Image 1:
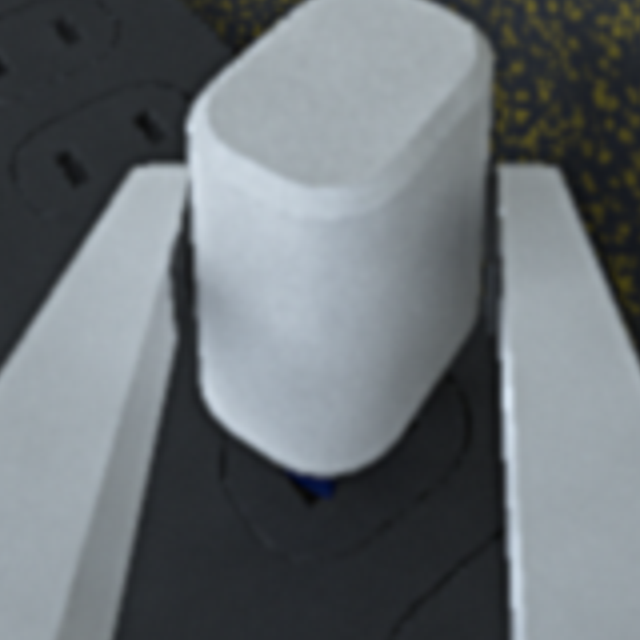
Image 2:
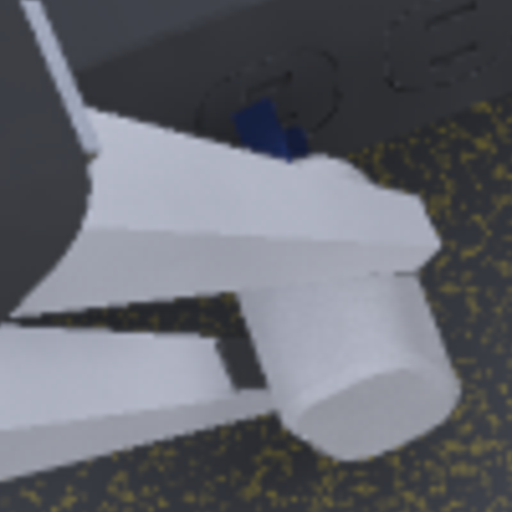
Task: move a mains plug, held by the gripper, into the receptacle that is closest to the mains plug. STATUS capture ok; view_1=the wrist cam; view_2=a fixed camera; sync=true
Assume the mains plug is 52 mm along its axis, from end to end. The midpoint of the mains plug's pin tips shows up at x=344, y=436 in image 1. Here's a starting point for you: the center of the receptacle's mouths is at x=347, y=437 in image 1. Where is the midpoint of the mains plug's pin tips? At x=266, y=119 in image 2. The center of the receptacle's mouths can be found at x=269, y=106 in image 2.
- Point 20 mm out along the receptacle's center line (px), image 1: x=337, y=308
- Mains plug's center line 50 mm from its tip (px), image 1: x=346, y=91
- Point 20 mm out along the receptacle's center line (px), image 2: x=317, y=212
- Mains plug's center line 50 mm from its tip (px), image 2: x=371, y=403
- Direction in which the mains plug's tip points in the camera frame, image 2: [-0.34, -0.80, 0.50]
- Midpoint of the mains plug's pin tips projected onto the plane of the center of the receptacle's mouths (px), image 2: x=260, y=106
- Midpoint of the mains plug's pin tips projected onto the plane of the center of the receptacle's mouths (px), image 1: x=345, y=451
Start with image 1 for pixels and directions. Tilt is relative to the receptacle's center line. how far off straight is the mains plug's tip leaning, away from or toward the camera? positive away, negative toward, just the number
+2°
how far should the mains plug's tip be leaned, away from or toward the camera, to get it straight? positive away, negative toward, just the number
-2°
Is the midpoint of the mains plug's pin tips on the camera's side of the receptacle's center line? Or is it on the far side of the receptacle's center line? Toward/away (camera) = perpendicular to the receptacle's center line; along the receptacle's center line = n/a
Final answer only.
Camera's side
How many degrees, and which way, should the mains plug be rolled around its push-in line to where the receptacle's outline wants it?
19° clockwise.
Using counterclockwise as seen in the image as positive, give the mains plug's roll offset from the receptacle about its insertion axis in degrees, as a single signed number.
19
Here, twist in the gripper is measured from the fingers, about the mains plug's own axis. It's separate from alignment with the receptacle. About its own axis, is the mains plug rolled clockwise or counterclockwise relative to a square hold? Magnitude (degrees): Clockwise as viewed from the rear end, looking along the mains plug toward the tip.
Clockwise, 31°
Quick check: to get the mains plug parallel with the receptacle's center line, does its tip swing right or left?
Right
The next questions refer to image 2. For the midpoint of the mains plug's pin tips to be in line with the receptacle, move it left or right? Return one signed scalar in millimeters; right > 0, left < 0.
1
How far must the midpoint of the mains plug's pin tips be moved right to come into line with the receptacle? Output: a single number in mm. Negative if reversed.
1
